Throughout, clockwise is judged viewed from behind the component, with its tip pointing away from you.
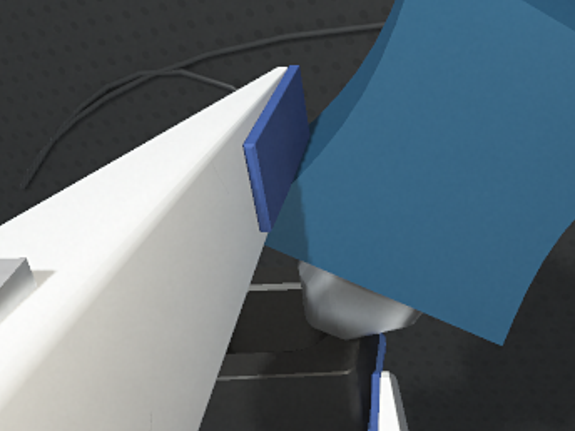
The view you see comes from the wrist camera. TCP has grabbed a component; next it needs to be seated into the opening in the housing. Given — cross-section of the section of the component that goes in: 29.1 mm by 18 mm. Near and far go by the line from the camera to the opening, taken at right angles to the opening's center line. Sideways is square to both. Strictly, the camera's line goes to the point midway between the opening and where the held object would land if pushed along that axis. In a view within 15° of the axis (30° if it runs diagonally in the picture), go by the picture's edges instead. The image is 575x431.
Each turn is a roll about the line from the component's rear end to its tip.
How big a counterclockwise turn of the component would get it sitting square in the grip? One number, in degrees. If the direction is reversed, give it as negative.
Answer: -3
